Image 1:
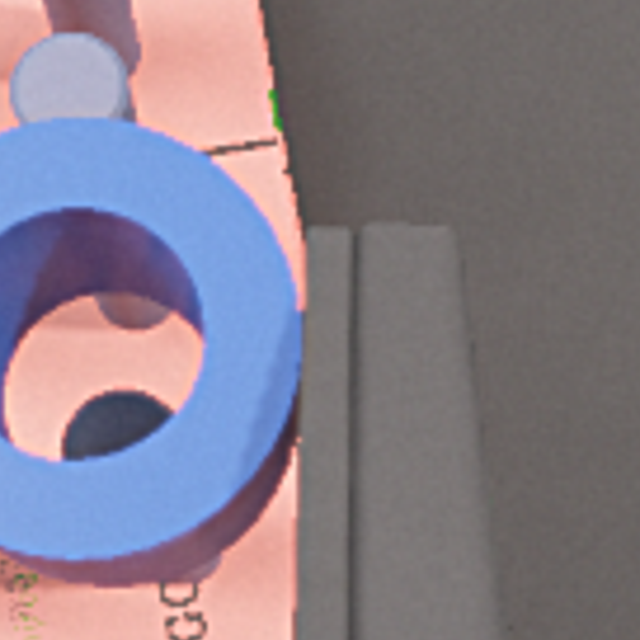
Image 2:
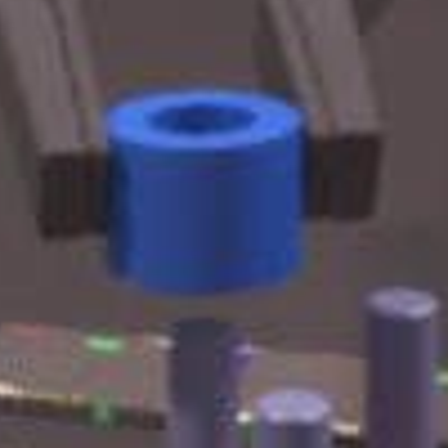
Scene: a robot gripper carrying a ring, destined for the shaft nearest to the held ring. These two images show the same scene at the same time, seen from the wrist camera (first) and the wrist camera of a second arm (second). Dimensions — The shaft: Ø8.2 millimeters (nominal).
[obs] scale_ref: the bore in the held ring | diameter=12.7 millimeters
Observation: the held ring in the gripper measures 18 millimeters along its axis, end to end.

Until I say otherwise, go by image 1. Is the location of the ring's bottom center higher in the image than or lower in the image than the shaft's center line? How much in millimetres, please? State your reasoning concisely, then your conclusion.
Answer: Bottom at (111, 398), shaft at (123, 450)
Gap along the axis ≈ 8.8 mm
Pushed straight on, it lands at (125, 424)
Its miss has a component of 25.9 px up in the image
Scale that way ≈ 15.63 px/mm
Offset = 25.9 / 15.63 = 1.7 mm
=> higher, 1.7 mm
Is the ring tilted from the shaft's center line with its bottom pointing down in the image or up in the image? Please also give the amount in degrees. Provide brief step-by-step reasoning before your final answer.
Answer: Bottom at (111, 398)
10 mm back along its center line: (92, 364)
If it were straight, that would be at (92, 364)
The difference has a component of 0.0 px down in the image
At about 18.52 px/mm, that's 0.0 / 18.52 = 0.0 mm
Its tail end leans asin(0.0 / 10) = 0° that way
=> 0 degrees
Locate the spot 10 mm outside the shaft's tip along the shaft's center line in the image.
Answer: (106, 423)
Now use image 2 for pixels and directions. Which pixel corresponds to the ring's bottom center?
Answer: (203, 263)
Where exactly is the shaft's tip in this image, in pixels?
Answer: (202, 328)
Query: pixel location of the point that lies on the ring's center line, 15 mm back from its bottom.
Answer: (201, 141)
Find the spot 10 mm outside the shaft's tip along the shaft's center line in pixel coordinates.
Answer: (201, 249)
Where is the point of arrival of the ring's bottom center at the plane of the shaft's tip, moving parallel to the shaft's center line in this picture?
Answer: (204, 333)
